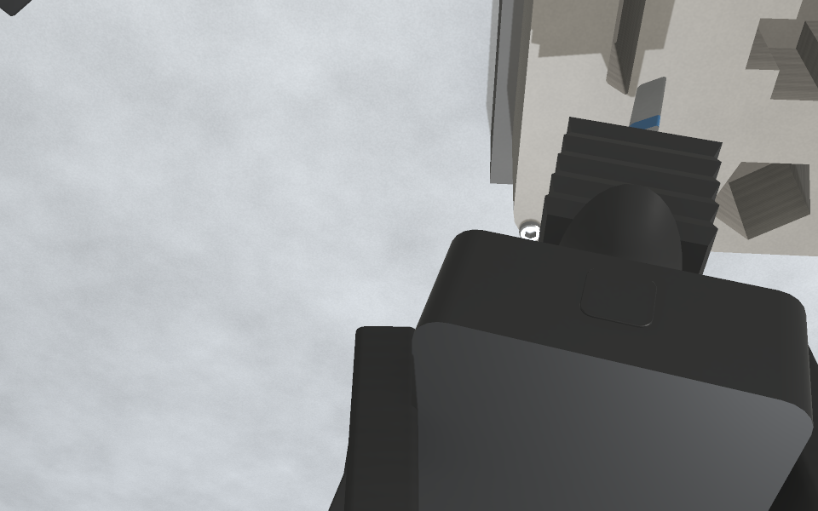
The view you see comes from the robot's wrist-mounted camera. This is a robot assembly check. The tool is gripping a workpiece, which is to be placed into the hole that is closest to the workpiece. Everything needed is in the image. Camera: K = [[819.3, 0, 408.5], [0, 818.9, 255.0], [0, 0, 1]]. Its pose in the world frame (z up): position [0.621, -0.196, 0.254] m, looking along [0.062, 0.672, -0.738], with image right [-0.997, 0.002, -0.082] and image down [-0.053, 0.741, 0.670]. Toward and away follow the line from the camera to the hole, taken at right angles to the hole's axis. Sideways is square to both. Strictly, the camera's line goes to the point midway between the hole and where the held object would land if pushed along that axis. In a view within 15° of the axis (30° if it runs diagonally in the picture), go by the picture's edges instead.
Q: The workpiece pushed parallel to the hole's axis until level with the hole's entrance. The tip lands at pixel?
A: x=631, y=85
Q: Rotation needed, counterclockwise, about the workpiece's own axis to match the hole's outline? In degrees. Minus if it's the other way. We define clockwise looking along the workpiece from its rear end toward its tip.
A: 1.0
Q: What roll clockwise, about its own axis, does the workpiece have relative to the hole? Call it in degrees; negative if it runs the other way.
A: 1.0
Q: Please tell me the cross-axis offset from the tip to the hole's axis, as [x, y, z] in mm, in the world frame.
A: [3.7, -12.4, 0.0]
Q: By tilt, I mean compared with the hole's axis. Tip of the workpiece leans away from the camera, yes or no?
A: Yes
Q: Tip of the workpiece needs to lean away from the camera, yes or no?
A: No
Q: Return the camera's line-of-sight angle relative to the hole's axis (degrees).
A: 28.8°
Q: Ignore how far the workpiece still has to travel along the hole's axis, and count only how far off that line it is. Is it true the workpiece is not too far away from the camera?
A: No
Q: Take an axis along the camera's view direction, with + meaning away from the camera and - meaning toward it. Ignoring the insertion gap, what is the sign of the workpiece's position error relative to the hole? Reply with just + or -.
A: +
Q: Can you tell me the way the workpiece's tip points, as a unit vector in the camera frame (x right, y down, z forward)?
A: [0.30, -0.64, 0.71]
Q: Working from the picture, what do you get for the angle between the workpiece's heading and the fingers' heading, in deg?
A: 17.4°
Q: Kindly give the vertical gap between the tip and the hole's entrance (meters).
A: 0.0193 m
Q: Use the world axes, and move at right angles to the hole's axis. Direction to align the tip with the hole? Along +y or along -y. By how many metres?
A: -y, 0.0124 m
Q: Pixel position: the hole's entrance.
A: x=625, y=40
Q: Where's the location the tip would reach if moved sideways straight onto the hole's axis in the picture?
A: x=634, y=81
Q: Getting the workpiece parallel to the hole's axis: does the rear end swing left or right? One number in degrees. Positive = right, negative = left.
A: 11.8
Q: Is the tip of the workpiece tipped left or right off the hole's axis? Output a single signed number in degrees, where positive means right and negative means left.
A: 11.8
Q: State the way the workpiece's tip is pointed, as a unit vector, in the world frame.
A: [-0.22, 0.00, -0.98]
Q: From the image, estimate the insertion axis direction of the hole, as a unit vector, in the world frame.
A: [0.00, 0.00, -1.00]
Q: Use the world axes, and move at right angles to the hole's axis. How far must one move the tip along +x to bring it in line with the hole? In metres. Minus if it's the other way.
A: 0.0037
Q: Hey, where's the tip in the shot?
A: x=641, y=127
